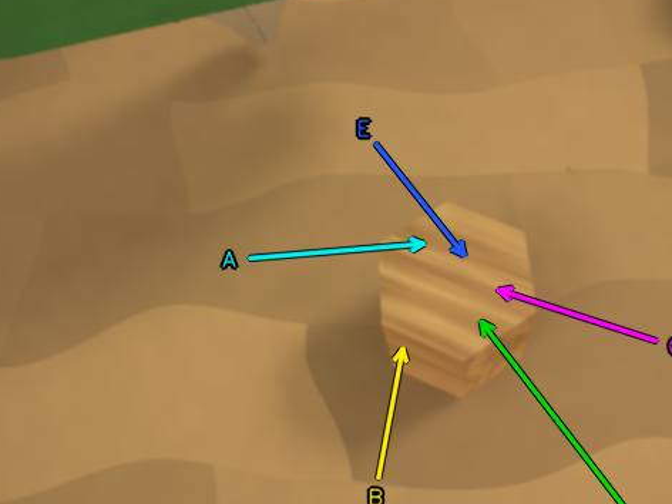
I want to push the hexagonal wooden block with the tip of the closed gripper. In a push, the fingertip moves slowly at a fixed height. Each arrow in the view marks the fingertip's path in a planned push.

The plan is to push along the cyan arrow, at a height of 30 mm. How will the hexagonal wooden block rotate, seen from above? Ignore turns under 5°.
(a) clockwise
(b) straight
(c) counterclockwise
a
